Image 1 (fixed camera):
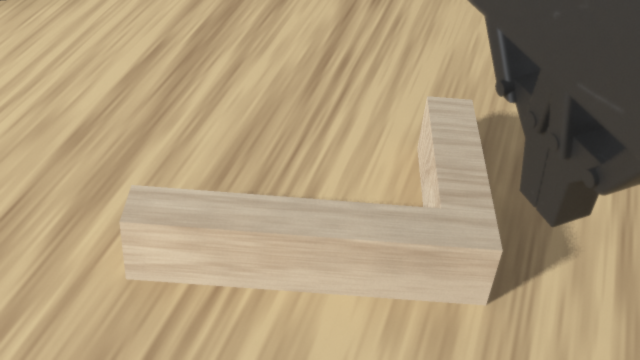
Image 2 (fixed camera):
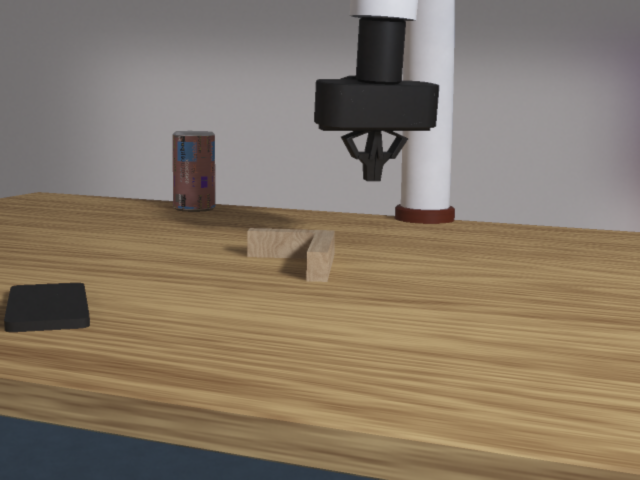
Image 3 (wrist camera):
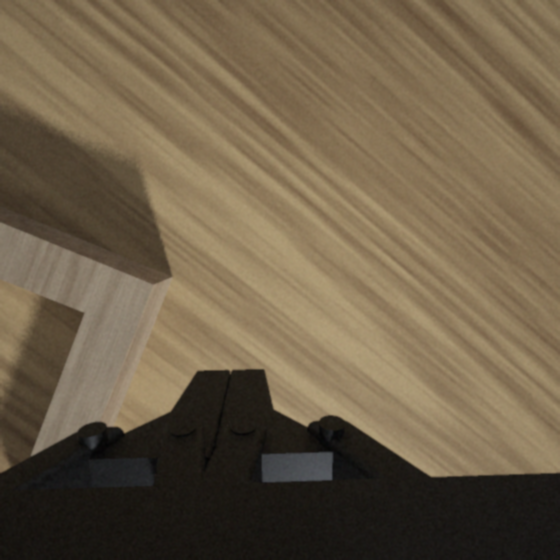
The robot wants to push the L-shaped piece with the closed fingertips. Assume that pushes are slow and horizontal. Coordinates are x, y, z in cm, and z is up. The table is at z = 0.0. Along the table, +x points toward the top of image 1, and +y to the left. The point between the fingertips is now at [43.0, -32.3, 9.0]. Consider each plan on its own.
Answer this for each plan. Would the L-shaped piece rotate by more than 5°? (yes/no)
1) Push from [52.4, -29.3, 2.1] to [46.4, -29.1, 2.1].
yes
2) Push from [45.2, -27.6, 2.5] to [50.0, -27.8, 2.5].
no
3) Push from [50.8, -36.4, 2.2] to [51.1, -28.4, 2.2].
yes
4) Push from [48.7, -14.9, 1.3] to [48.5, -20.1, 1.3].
no
